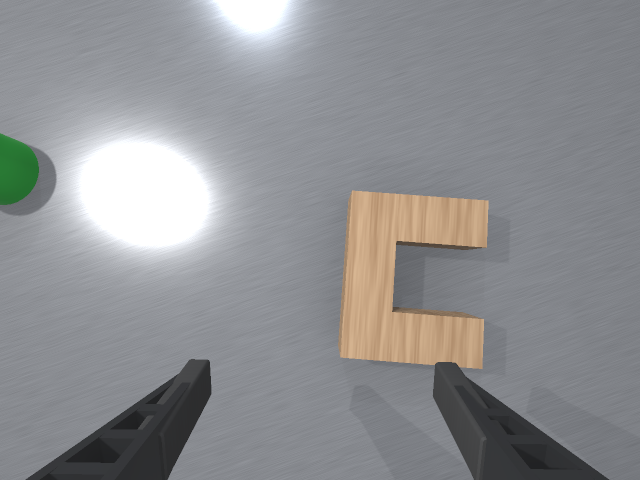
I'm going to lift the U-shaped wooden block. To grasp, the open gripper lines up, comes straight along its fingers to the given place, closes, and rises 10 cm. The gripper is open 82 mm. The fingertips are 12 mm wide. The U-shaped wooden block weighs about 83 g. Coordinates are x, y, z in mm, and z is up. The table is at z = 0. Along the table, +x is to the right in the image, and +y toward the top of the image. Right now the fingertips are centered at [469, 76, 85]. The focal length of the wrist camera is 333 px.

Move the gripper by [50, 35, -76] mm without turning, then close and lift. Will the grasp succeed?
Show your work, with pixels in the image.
Open fingertips: [337, 275] and [473, 276]
Their height above the table: 8 mm
Way in: clear.
The fingers overlap it by 22 mm from their tips.
Width at the pads: 25 mm
Once gripped, the pads press on it head-on.
Weight: about 83 g
Center of mass: [400, 276]
The pads can hold that.
Answer: Yes.

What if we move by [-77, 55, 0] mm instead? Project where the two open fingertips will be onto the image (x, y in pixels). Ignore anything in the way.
[15, 229] and [227, 231]

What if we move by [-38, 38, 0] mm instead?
[114, 274] and [330, 276]

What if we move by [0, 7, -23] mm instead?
[229, 344] and [415, 346]
